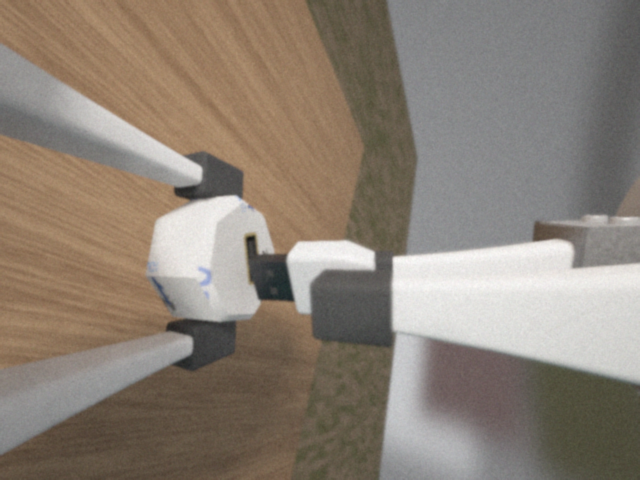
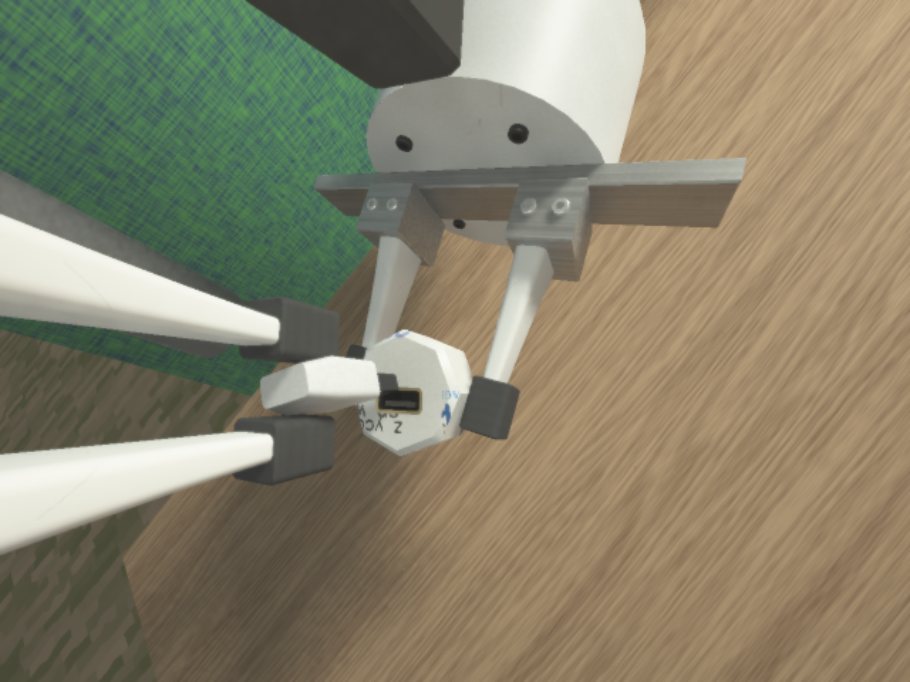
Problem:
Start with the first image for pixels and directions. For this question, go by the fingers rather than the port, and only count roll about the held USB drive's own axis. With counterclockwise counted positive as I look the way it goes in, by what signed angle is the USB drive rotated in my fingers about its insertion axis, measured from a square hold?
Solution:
15°
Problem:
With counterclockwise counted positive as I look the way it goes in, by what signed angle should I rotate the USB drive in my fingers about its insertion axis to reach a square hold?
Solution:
-15°
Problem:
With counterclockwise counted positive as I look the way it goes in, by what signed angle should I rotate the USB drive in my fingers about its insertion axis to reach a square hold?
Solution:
-15°
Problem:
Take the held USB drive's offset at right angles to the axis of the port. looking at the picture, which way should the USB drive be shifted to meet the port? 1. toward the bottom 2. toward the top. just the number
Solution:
2
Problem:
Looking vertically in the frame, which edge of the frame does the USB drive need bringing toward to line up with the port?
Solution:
The top edge
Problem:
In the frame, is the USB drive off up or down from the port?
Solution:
down
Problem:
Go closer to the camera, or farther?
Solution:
Farther.
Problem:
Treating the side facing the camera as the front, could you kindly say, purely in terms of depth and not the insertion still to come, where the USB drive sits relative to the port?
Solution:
In front of it
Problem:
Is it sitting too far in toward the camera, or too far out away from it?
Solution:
Too far in toward the camera
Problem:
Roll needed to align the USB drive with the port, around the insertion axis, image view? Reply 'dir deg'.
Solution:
cw 15
